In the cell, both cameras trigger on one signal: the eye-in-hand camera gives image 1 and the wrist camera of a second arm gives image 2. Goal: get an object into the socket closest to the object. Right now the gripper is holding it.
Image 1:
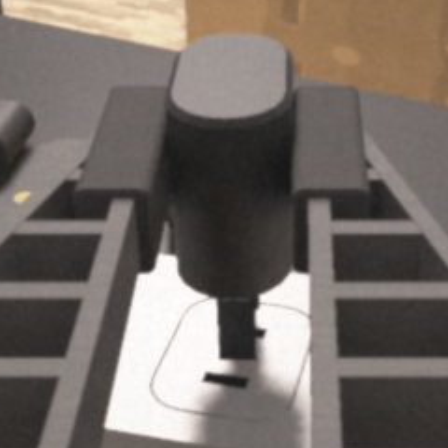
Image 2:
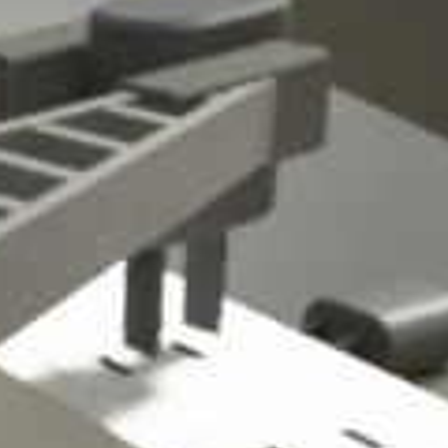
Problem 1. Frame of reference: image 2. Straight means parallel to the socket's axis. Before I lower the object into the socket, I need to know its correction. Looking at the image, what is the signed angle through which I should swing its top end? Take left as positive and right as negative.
-2°
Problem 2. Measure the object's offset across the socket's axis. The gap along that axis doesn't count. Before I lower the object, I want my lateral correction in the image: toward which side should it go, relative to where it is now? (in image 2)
The left.
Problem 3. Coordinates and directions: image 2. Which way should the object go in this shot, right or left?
It should go left.
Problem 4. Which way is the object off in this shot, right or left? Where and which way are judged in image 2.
It's off to the right.
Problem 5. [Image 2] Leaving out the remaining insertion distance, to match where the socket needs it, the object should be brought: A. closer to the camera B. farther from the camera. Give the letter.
A
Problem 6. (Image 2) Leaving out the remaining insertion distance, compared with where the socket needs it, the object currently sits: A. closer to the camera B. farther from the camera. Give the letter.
B
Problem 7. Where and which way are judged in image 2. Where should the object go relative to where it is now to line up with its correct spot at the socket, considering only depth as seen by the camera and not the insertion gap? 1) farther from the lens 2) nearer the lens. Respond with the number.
2
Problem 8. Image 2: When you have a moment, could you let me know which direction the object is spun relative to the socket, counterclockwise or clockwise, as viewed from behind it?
Counterclockwise
